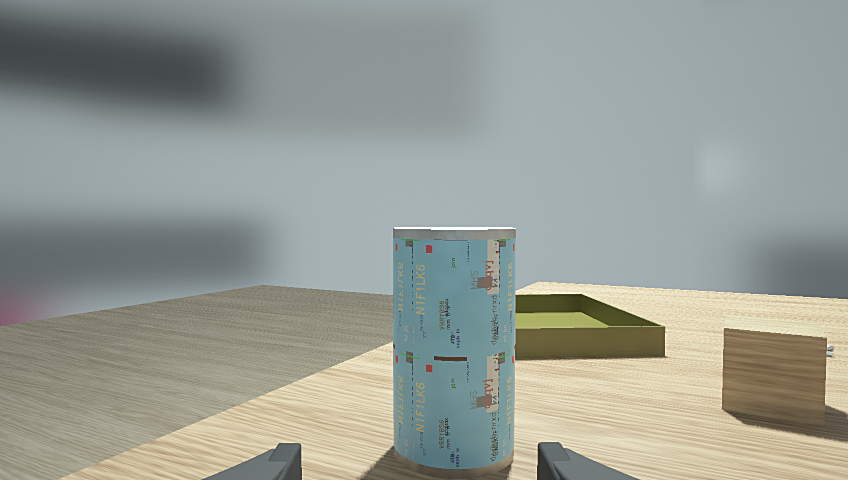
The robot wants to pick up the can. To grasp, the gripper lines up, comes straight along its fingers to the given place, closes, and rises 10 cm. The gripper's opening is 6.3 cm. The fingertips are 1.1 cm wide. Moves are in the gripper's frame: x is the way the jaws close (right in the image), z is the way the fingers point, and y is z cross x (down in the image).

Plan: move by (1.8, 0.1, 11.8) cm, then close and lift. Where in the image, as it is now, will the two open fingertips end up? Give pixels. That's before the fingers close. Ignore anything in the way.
(392, 354) and (521, 354)

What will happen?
It slips out as the fingers close.
